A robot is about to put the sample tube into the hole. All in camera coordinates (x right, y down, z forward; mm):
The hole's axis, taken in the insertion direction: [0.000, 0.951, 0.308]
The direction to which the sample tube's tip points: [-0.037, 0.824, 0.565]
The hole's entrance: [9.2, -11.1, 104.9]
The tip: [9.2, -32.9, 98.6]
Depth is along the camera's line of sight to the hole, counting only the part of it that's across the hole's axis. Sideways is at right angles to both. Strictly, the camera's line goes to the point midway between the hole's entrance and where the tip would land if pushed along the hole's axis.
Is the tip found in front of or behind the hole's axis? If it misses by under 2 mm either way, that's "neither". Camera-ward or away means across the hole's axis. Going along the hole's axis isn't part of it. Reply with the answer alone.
neither
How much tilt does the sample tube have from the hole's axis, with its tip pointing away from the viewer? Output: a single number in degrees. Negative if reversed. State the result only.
16
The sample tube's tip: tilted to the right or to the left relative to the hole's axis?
Left
